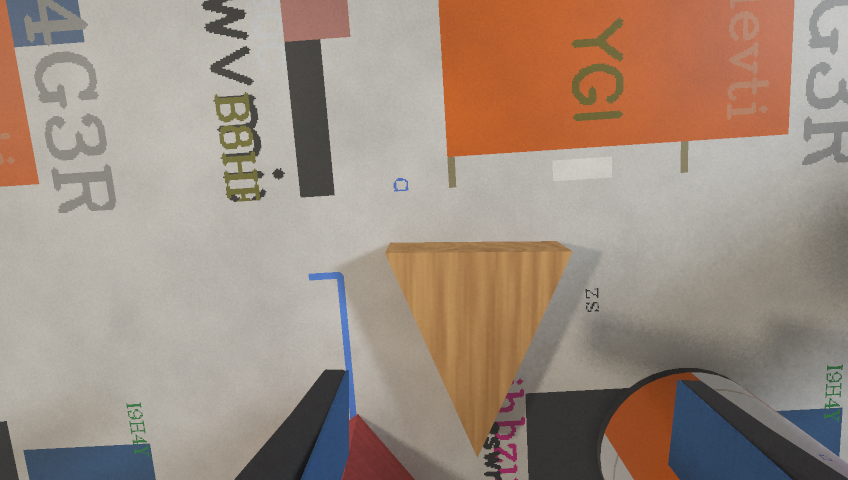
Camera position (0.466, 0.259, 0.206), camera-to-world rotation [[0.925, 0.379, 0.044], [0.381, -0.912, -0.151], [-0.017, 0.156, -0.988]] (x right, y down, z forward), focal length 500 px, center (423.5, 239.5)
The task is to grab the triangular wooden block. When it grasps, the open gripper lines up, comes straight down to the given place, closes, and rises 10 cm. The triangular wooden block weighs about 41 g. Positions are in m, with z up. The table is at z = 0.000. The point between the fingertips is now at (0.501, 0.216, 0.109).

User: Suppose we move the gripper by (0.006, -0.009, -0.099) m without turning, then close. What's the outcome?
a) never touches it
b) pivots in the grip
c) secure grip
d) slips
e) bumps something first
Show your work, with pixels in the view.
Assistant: Open fingertips: (394, 315) and (559, 320)
Their height above the table: 0.009 m
Way in: clear.
The fingers overlap it by 0.015 m from their tips.
Width at the pads: 0.051 m
Once gripped, the pads press on it about 25° from head-on.
Weight: about 41 g
Center of mass: (475, 314), 0.002 m horizontally from the middle of where it's gripped
The pads can hold that.
Answer: c

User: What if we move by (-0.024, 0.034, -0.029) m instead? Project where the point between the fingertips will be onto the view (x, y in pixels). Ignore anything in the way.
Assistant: (459, 209)

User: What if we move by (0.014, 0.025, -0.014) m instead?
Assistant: (599, 313)

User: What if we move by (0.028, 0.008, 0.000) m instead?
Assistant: (649, 435)

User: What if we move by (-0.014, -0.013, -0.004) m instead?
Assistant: (424, 438)

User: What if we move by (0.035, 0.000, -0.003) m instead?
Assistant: (656, 468)

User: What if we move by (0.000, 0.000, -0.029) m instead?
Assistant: (493, 360)
